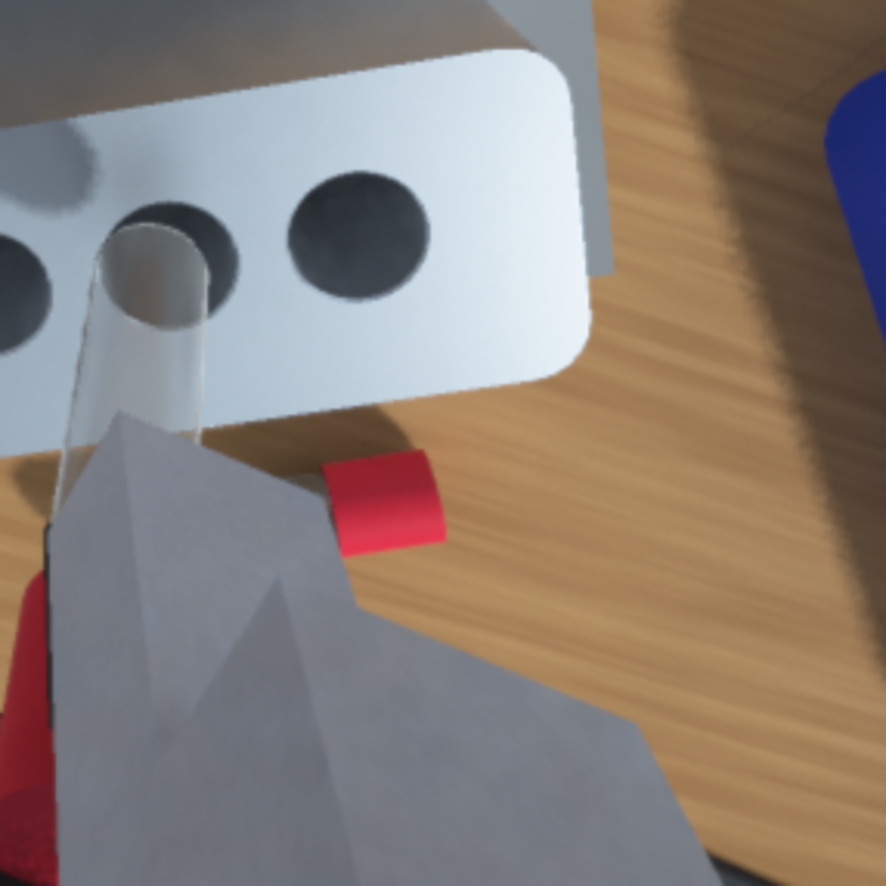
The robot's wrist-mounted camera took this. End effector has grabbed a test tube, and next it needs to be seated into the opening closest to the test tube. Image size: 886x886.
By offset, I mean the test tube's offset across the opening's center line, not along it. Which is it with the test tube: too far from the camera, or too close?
Too close to the camera, 4.5 mm.
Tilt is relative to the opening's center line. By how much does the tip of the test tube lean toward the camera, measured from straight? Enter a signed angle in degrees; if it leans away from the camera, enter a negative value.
12°
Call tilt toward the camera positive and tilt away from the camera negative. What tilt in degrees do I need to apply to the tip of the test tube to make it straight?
-12°
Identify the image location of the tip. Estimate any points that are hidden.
(151, 264)
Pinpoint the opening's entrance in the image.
(168, 266)
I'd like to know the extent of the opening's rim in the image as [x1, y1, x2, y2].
[99, 203, 237, 328]
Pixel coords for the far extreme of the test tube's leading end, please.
(159, 303)
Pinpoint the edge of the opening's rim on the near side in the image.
(158, 204)
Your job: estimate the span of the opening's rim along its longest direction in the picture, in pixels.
137 px
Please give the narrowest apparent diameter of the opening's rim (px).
124 px
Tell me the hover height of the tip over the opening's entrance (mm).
7.6 mm
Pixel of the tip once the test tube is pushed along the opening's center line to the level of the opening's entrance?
(145, 222)
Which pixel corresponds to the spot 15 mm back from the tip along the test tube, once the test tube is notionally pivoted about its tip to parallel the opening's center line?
(166, 366)
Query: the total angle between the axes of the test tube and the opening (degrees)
15°
